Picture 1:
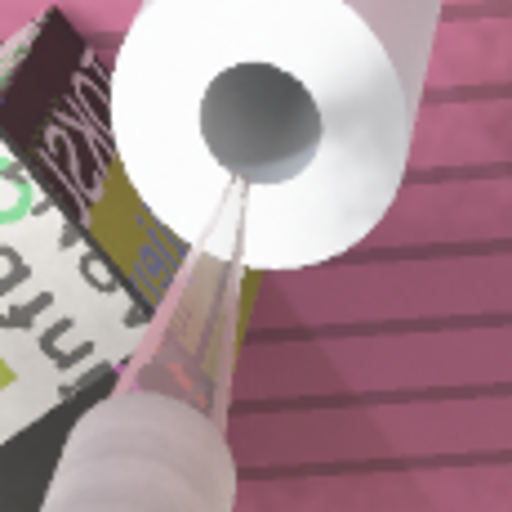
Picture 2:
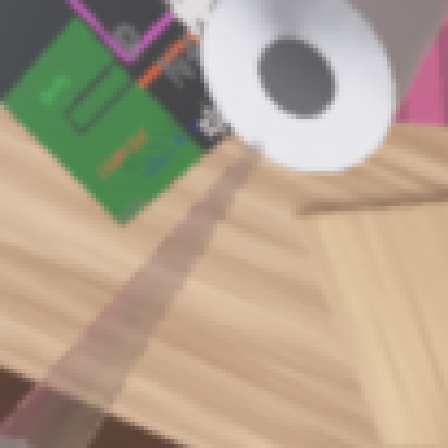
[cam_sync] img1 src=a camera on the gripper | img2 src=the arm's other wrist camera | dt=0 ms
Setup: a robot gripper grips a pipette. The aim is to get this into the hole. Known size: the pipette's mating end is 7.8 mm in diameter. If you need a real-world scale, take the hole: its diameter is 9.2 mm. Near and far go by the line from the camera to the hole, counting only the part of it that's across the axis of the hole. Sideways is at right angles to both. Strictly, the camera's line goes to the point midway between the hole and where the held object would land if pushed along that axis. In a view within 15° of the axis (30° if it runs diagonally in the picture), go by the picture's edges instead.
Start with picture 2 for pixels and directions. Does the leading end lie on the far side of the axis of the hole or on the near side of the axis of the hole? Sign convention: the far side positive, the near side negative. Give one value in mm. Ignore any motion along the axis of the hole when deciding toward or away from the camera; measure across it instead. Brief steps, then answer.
Picture 2: leading end at (258, 146), hole at (296, 79)
Picture 1: leading end at (240, 182), hole at (260, 124)
Let g be the gap along the axis, d the offset away from picture 2's camera, and s the offset to the right in picture 2
s ≈ 0.0 mm
In picture 2 it looks 7.1 mm out along the axis: 0.67 g + 0.74 d = 7.1
In picture 1 it looks 0.0 mm across the axis (right is positive): -0.99 d - 0.13 s = 0.0
Solving: g = 10.6 mm, d = 0.0 mm
Answer: 0.0
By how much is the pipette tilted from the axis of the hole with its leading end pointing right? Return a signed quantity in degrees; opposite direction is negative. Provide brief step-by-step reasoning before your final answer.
Leading end at (258, 146)
30 mm back along its center line: (119, 337)
If it were straight, that would be at (140, 352)
The difference has a component of 26.0 px left
At about 10.58 px/mm, that's 26.0 / 10.58 = 2.5 mm
Its tail end leans asin(2.5 / 30) = 5° that way, so its leading end points right
Answer: 5
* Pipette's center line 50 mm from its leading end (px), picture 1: (148, 480)
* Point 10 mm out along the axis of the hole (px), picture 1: (241, 178)
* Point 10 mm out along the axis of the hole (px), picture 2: (260, 141)
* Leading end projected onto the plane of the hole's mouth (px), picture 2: (296, 79)
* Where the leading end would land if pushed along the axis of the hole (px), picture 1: (259, 124)
